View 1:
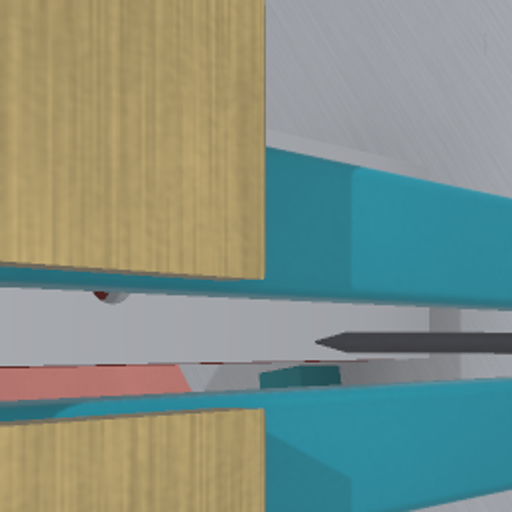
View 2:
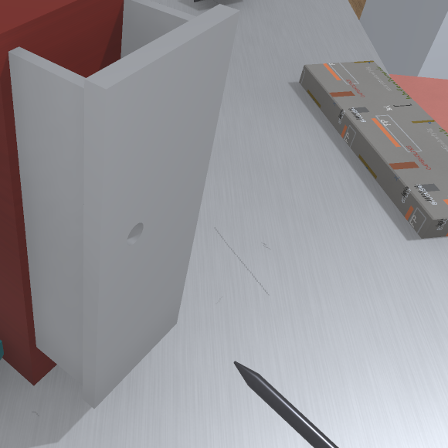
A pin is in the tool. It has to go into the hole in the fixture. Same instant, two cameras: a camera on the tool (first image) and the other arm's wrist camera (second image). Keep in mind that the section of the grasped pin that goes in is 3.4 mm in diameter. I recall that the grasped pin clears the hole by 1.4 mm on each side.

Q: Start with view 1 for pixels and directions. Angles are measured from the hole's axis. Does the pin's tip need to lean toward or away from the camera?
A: It needs to lean away from the camera.
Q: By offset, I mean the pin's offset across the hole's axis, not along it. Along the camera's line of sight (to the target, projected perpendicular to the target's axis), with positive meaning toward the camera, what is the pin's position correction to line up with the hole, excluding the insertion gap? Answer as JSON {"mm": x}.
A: {"mm": 6.9}
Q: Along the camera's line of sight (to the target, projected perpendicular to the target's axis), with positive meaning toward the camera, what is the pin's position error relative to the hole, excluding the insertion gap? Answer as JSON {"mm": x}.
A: {"mm": -6.9}
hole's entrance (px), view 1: (111, 284)
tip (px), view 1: (316, 342)
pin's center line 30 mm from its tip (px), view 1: (502, 343)
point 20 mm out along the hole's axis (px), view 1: (202, 282)
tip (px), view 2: (234, 361)
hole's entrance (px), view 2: (135, 234)
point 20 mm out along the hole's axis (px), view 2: (205, 277)
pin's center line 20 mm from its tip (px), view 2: (311, 434)
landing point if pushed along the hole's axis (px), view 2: (108, 275)
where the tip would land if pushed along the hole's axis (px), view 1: (157, 342)
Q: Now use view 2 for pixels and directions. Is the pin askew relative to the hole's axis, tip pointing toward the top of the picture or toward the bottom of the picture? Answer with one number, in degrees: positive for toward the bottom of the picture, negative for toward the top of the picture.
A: -9.7
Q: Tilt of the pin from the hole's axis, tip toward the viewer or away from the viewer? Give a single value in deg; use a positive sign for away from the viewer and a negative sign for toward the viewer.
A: -12.9
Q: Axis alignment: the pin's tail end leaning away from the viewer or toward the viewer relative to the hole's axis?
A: away
